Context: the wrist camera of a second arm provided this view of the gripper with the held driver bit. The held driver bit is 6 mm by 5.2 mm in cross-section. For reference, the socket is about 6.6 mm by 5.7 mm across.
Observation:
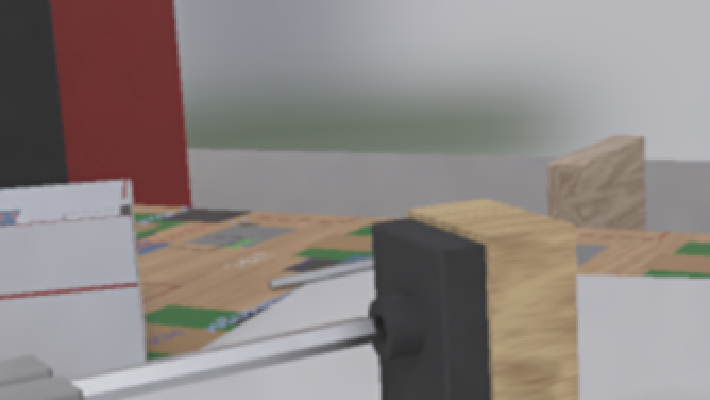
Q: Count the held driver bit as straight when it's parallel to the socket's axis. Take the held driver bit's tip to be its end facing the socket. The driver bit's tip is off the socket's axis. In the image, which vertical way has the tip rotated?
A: Up
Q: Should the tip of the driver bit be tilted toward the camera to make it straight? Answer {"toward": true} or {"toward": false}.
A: {"toward": true}
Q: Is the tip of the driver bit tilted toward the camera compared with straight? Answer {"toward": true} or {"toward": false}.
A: {"toward": false}
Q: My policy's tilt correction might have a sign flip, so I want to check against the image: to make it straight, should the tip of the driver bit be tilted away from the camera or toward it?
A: The tip should be tilted toward the camera.
